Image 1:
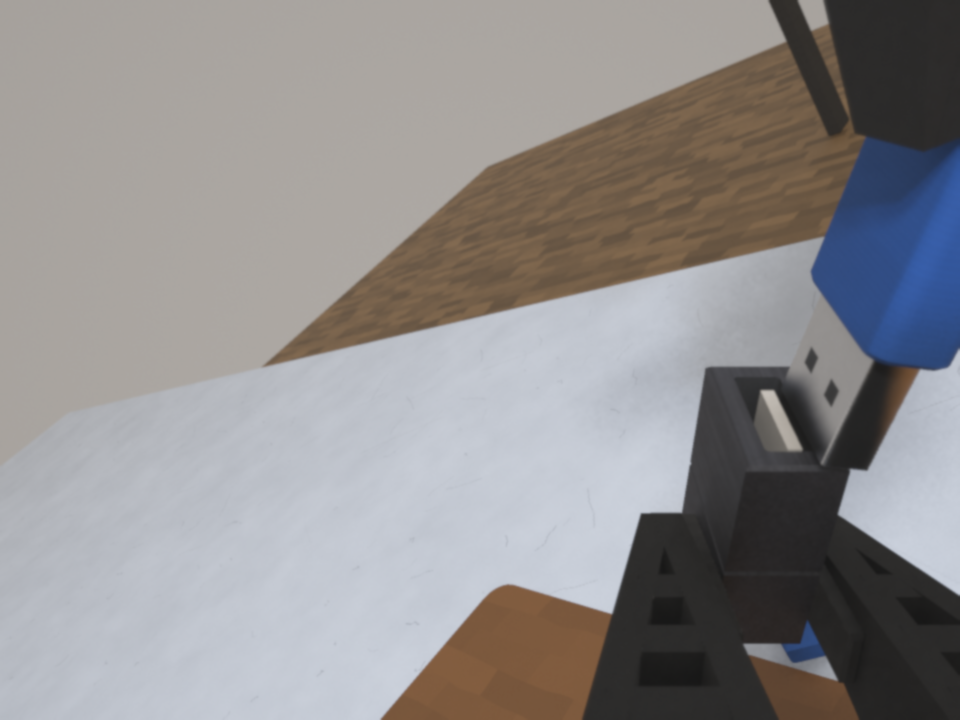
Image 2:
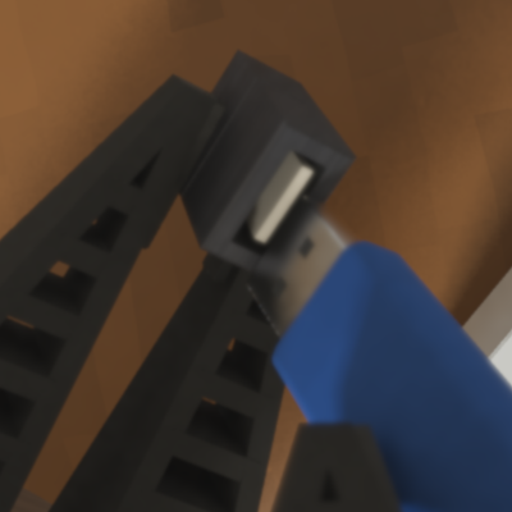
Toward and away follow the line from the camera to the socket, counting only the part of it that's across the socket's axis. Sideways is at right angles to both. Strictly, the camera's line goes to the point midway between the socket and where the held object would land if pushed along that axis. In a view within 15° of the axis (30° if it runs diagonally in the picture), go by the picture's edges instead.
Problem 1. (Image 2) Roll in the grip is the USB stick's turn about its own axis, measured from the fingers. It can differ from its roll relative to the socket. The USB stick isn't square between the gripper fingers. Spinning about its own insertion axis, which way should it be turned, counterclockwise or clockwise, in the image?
counterclockwise

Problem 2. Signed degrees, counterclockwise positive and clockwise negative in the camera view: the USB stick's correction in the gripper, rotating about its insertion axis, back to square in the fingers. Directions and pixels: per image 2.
29.8°

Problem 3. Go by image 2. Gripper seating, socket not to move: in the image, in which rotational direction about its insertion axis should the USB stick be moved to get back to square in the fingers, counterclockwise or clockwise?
Counterclockwise

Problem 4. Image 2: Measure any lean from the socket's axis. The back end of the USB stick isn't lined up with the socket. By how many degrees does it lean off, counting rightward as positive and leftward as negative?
+4.8°

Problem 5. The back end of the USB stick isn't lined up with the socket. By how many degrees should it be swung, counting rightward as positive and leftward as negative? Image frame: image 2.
-4.8°

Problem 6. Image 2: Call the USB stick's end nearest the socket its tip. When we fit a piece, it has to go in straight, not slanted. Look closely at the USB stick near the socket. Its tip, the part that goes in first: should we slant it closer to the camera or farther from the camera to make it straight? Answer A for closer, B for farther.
B

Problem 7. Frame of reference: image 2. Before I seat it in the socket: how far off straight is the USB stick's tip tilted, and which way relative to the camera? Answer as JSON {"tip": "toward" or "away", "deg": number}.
{"tip": "toward", "deg": 8.2}

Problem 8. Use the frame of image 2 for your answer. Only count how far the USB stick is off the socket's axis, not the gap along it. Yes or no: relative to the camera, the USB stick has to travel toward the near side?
Yes

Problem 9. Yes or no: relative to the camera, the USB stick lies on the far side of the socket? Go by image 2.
Yes
